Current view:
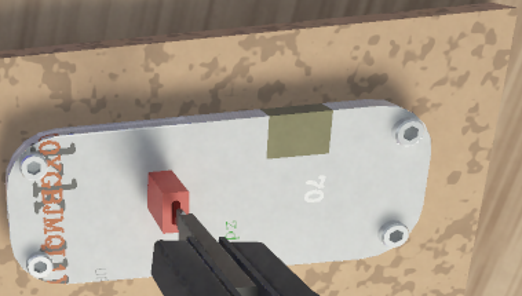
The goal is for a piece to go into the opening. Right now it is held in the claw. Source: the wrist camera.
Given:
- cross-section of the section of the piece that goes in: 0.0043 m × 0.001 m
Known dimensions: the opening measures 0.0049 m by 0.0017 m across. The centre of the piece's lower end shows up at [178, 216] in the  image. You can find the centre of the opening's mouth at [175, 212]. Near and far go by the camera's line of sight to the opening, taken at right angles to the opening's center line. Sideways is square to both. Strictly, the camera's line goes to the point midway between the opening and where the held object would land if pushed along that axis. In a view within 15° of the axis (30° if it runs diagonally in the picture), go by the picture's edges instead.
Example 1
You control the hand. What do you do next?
It's lined up and straight, so slide it straight in.
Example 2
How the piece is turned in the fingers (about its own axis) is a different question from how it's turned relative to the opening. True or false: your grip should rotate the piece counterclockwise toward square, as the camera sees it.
False
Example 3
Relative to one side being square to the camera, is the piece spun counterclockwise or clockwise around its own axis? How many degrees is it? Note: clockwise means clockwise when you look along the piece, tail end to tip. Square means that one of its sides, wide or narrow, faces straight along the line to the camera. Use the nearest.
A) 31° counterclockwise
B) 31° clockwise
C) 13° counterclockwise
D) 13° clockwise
B
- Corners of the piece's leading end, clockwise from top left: [176, 209], [180, 208], [179, 223], [175, 223]
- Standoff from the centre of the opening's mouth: 1.4 mm
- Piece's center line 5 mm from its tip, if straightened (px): [186, 228]
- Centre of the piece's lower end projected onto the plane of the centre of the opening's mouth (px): [175, 213]
